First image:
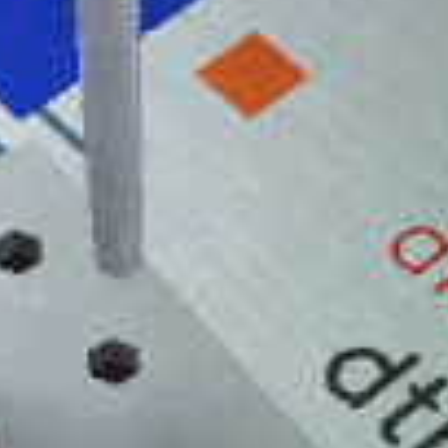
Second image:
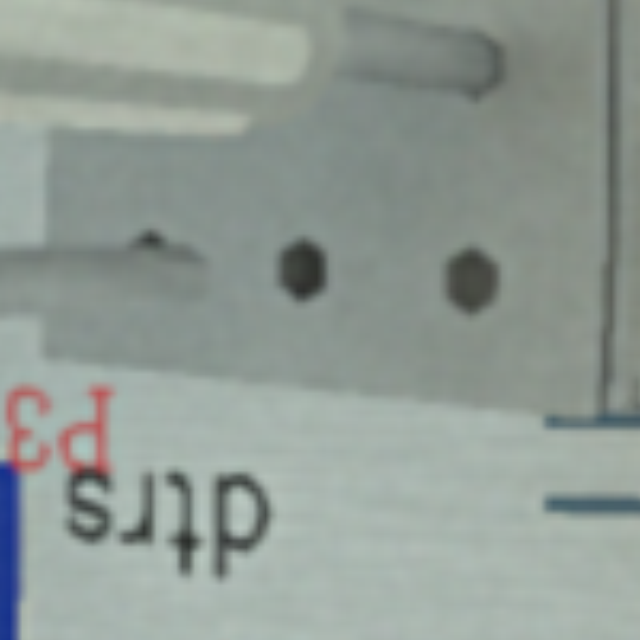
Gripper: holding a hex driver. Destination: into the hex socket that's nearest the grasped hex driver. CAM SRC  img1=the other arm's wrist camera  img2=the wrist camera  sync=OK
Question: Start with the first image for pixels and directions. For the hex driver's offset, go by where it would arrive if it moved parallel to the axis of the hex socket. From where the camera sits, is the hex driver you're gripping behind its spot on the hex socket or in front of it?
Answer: In front

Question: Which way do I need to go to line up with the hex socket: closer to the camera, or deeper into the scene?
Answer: Deeper into the scene.

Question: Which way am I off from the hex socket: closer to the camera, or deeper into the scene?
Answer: Closer to the camera.

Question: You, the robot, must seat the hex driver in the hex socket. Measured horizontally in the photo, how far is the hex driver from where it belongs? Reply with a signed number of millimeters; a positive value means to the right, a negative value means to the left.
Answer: +1.2 mm

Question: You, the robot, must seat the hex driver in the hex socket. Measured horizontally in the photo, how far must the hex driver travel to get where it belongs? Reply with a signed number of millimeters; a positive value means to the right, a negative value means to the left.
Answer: -1.2 mm

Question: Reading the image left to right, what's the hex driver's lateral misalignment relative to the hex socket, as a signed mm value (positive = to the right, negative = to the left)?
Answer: +1.2 mm
